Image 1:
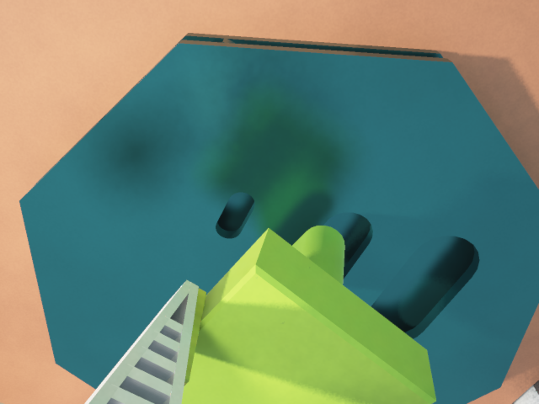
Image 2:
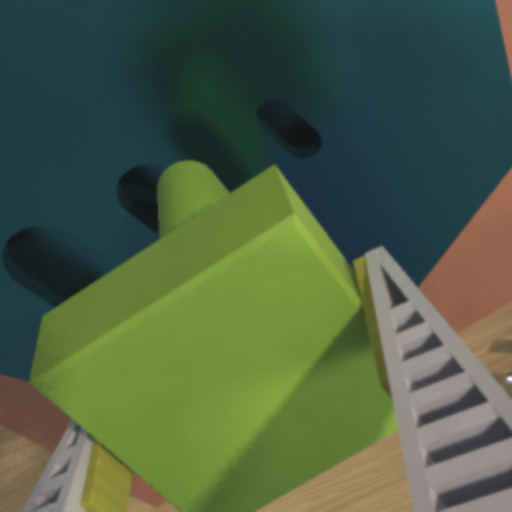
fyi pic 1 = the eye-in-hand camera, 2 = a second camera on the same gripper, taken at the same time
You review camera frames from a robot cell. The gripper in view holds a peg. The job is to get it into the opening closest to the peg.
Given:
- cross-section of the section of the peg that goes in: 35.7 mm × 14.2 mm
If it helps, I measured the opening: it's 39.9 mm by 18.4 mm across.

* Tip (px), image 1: (302, 264)
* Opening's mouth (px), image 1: (331, 256)
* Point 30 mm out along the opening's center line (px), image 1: (341, 314)
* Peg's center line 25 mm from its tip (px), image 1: (292, 311)
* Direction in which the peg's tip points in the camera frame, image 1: [0.17, -0.42, 0.89]
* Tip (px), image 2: (213, 217)
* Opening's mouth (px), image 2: (181, 216)
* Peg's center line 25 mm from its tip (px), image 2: (225, 280)
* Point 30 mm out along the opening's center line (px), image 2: (173, 299)
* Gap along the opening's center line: 12 mm
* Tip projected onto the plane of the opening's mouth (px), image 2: (214, 188)
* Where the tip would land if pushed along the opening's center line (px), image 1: (300, 244)
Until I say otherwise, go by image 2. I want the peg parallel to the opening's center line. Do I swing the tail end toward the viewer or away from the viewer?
Away
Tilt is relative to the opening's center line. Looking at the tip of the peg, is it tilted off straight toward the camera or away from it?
Away
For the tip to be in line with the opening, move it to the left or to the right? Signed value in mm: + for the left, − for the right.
8
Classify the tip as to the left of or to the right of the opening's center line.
Right
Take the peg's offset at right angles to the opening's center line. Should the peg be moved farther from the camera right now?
Yes
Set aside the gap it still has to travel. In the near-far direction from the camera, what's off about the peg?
It's too near the camera.
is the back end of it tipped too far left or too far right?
right
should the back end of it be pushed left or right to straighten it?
left
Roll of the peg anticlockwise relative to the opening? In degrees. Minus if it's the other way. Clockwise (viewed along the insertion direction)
-11
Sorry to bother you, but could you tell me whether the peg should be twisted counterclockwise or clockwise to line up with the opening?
Counterclockwise
